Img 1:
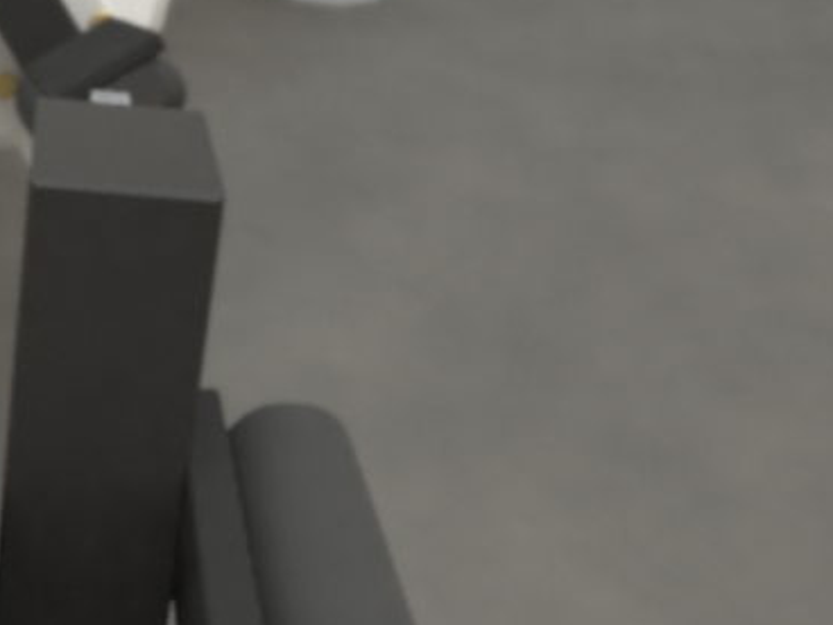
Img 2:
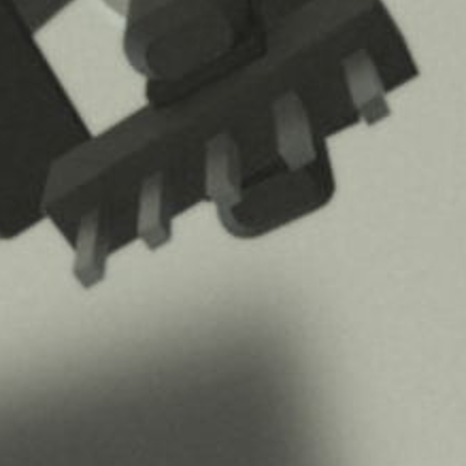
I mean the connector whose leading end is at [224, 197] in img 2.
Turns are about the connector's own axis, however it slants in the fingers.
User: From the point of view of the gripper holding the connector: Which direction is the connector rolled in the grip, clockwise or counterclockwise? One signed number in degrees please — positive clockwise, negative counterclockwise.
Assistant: 5
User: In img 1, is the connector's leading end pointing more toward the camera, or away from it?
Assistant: away
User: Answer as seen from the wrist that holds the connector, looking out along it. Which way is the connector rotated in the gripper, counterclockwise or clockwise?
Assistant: clockwise
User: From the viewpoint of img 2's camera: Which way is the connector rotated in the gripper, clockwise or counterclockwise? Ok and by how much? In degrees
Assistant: 5° counterclockwise
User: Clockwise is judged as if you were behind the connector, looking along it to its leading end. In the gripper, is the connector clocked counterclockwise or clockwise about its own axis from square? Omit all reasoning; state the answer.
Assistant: clockwise
